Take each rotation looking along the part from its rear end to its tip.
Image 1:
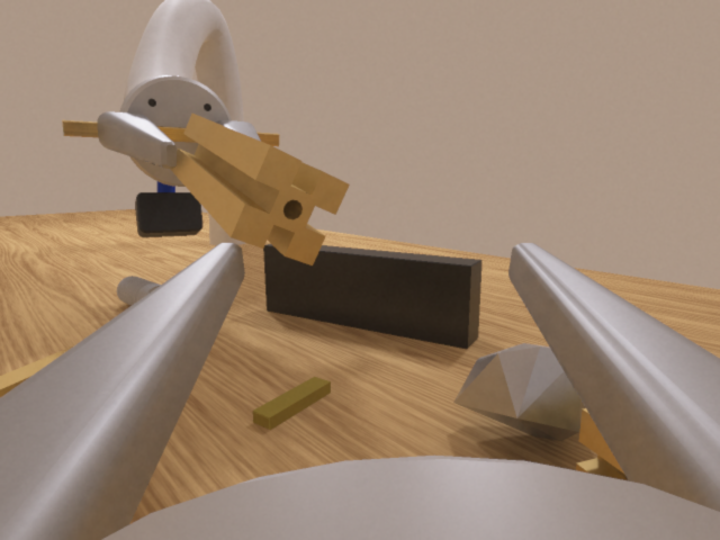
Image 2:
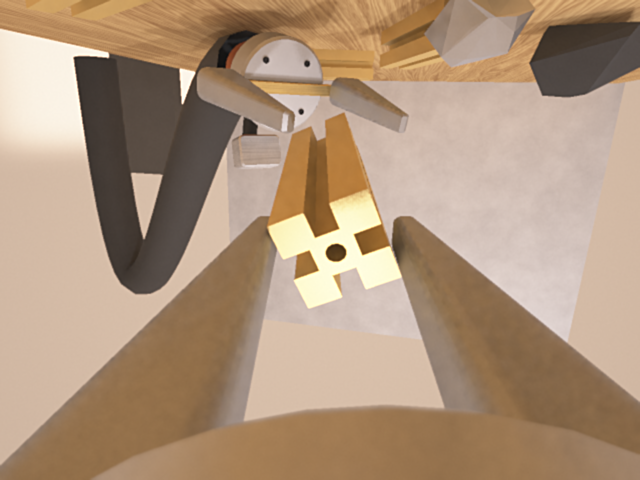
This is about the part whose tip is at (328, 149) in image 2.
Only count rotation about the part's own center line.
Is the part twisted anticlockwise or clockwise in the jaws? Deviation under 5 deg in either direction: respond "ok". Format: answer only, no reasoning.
Anticlockwise
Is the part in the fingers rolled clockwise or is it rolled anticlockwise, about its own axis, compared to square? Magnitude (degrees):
Anticlockwise, 22 deg
